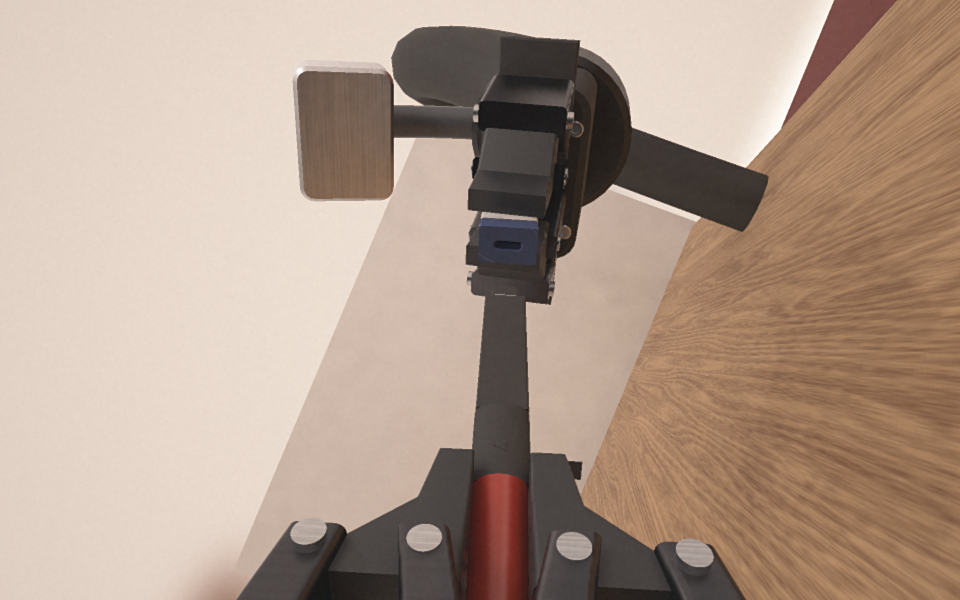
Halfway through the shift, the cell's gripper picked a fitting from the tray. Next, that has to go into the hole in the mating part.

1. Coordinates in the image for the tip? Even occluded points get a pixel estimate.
(505, 287)
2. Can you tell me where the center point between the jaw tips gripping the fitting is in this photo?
(500, 496)
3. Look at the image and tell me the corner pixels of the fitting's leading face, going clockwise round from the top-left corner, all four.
(495, 285), (516, 286), (515, 289), (494, 289)
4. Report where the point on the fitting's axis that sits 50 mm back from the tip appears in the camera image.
(500, 480)
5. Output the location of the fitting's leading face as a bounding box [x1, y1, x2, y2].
[494, 285, 516, 289]
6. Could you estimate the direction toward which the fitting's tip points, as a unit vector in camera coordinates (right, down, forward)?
[0.05, -0.66, 0.75]
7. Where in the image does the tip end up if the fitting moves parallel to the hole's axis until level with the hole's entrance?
(506, 265)
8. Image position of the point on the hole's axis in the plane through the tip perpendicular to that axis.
(506, 266)
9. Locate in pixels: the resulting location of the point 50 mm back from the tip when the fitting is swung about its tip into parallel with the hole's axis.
(498, 427)
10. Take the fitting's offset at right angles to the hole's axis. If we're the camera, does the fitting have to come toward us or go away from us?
toward us
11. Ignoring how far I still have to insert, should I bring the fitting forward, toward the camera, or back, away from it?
I should bring it forward.
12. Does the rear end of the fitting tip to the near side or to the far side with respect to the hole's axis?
Far side
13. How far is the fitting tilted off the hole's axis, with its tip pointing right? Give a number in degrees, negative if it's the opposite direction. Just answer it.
-1
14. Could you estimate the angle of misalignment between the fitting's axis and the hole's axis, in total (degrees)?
14°
